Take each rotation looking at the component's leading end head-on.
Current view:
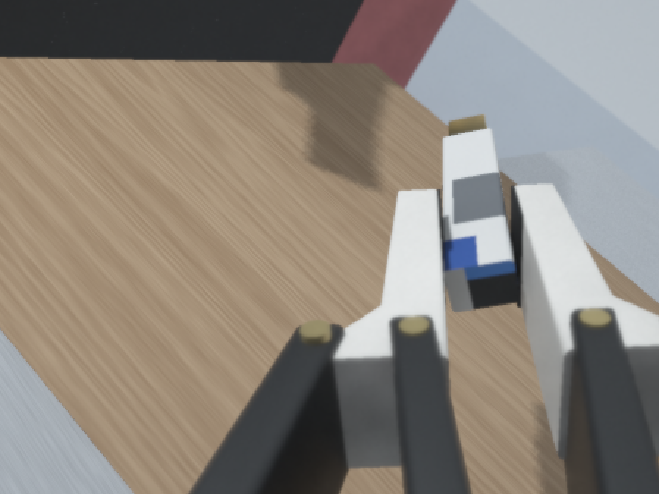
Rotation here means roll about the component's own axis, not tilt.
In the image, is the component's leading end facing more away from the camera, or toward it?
away

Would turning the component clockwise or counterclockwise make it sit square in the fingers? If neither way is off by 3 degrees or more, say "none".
counterclockwise

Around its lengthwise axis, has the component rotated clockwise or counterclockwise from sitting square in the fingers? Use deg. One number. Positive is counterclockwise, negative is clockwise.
-10.0
